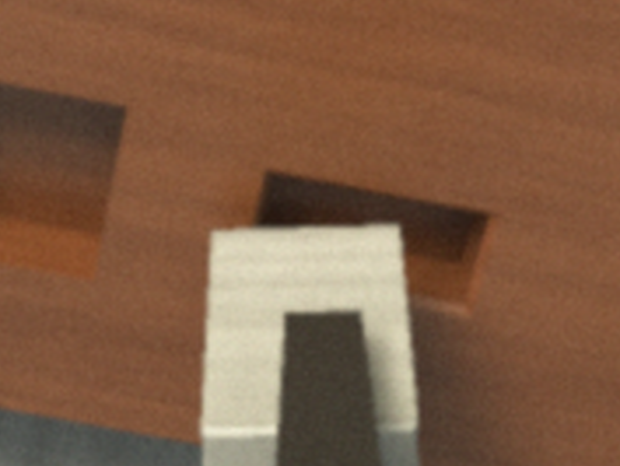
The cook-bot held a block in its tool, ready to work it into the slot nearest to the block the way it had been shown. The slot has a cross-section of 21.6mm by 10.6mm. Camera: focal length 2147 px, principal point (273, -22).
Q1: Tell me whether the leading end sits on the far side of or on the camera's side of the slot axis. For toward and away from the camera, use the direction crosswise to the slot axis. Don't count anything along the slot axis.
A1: camera's side
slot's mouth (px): (369, 244)
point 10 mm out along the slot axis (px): (370, 301)
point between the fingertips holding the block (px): (324, 376)
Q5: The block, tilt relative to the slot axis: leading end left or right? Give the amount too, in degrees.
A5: left, 2 deg
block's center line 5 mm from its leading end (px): (306, 284)
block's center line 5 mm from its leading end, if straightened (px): (305, 284)
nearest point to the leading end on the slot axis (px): (369, 268)
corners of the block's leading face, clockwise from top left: (217, 232), (393, 227), (394, 278), (220, 283)
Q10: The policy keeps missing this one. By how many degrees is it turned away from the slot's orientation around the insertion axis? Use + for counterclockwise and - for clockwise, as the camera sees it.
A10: 13°
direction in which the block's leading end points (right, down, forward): [0.00, -0.42, 0.91]
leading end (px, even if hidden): (306, 255)
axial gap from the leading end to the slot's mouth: 4 mm
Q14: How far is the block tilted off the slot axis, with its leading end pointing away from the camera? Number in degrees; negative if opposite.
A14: 0
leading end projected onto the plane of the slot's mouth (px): (307, 231)
